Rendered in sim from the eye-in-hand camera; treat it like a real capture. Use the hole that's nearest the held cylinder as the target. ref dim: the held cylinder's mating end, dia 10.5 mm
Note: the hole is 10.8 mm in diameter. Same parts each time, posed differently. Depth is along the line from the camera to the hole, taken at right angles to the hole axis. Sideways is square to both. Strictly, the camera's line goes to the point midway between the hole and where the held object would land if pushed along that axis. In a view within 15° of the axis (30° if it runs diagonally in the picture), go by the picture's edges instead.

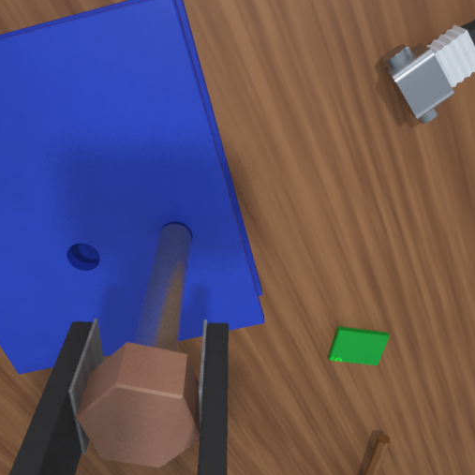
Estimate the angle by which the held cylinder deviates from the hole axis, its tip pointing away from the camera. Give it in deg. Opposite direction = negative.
0

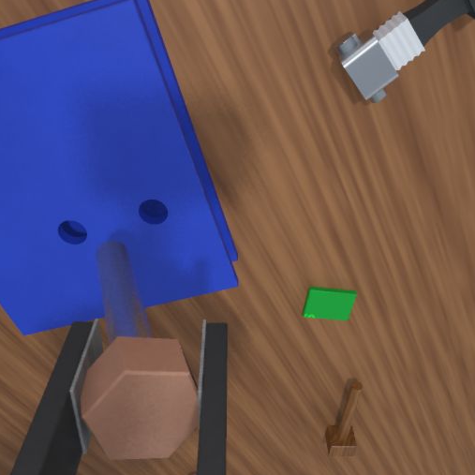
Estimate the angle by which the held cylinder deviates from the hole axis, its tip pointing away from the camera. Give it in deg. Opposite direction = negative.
15

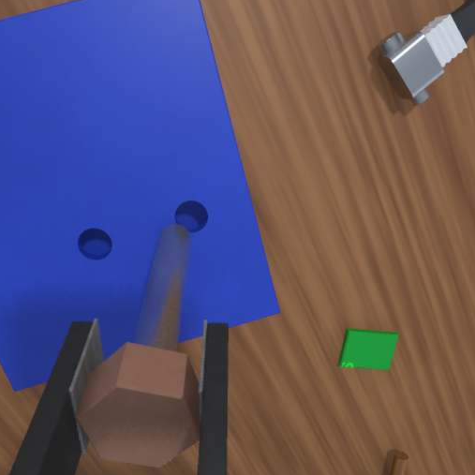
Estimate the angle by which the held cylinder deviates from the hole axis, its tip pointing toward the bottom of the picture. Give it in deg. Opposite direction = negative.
-12

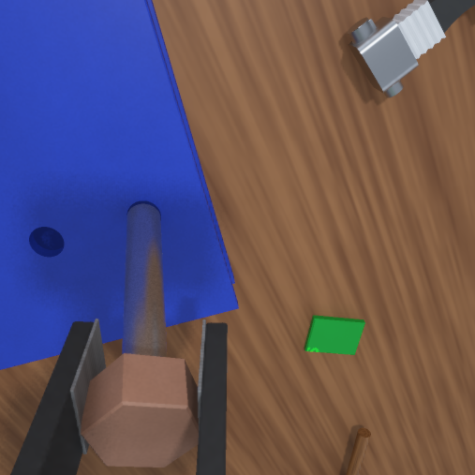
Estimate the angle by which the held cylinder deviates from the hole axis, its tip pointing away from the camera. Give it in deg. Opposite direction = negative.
-10

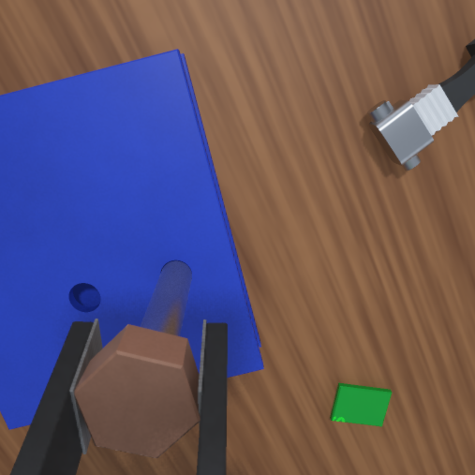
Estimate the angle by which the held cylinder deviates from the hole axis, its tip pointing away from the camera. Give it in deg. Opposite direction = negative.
0

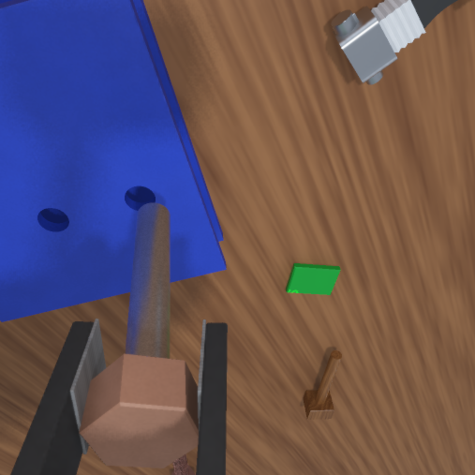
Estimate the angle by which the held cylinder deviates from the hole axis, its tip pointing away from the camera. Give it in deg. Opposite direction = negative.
4

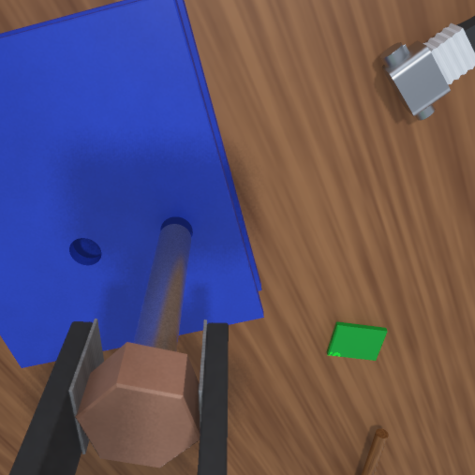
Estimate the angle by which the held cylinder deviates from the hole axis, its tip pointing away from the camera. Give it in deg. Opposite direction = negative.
0

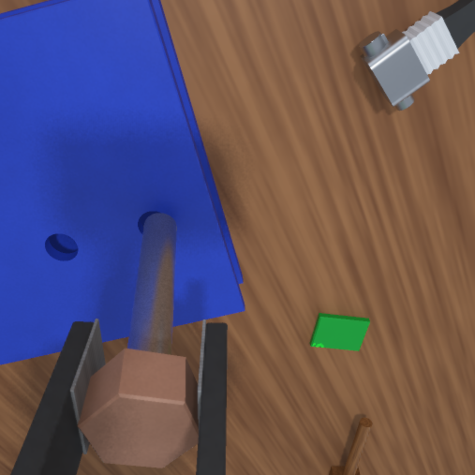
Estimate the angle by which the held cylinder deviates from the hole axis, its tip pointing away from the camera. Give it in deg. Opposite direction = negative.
-2
